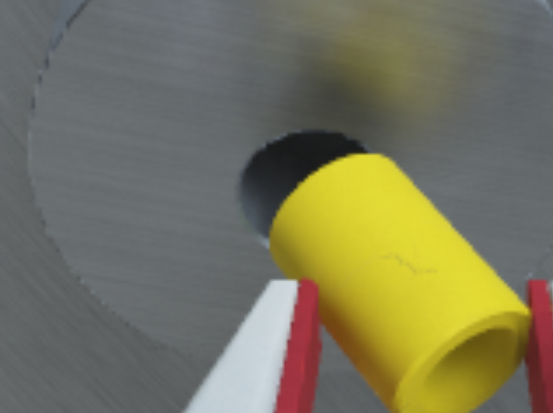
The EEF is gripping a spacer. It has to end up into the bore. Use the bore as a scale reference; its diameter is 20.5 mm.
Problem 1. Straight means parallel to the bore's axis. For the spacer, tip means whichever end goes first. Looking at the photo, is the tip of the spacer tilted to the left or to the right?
To the left.
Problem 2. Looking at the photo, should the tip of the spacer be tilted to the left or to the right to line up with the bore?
To the right.
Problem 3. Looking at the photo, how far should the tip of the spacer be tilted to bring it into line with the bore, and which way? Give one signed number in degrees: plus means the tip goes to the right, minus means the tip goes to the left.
26°
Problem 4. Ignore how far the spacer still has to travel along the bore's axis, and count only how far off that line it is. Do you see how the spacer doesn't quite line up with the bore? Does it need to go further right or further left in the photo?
It needs to go further left.
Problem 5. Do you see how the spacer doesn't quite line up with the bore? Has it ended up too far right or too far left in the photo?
It's ended up too far right.
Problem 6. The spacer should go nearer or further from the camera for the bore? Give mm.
Further, 5.4 mm.
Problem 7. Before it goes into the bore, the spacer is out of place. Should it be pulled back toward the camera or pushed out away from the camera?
Pushed out
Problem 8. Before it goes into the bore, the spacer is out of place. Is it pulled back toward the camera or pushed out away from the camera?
Pulled back
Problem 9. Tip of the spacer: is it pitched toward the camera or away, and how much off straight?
Toward, 14°
